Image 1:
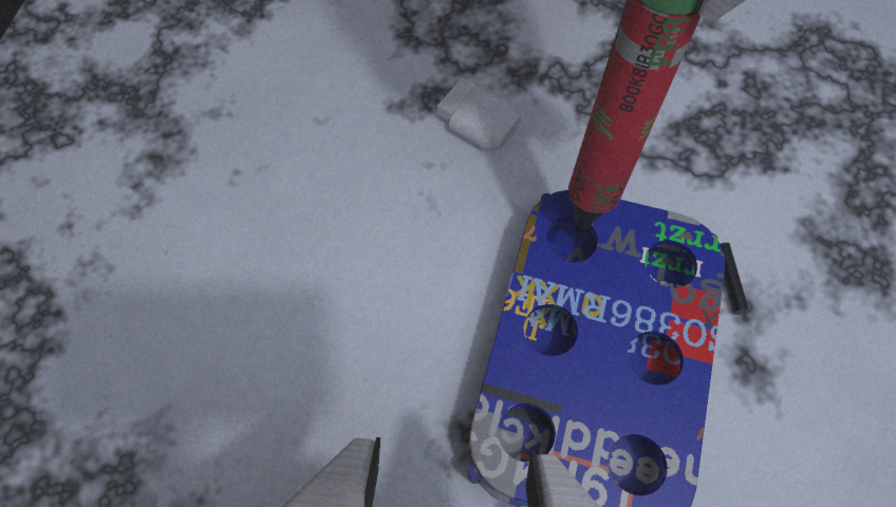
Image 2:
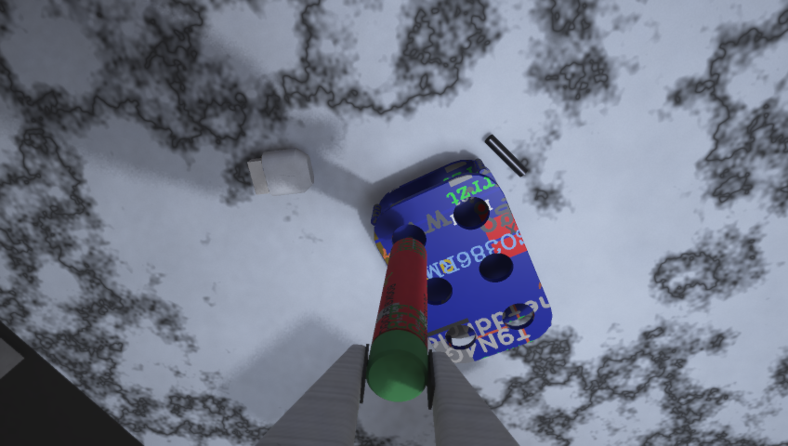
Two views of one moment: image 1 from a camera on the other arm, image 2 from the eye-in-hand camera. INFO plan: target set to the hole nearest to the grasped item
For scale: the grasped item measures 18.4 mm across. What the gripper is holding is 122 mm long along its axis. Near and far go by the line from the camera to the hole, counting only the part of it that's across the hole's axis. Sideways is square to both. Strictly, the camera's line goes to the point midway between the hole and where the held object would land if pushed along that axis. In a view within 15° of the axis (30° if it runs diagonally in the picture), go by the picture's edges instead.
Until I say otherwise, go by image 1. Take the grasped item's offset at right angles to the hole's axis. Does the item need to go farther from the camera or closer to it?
Closer to the camera, by 2.6 mm.
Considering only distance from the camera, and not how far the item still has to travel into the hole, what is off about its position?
It is too far from the camera
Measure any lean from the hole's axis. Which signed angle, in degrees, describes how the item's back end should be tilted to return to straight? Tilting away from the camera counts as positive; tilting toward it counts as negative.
-7°
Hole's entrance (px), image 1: (572, 238)
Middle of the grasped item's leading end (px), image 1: (579, 232)
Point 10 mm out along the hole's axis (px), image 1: (576, 227)
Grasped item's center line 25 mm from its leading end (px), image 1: (593, 194)
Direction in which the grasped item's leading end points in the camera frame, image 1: [-0.03, 0.50, 0.86]
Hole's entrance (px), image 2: (409, 240)
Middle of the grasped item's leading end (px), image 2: (410, 237)
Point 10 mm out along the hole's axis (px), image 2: (409, 248)
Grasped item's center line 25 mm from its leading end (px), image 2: (408, 253)
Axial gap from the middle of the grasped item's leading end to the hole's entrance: 2.0 mm
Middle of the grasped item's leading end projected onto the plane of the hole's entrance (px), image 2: (410, 235)
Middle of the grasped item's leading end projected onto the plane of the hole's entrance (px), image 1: (578, 234)
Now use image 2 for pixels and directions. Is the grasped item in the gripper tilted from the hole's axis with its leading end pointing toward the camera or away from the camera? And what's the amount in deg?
6° away
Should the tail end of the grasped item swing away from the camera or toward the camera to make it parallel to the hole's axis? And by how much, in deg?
6° away
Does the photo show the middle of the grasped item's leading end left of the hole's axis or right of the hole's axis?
Right
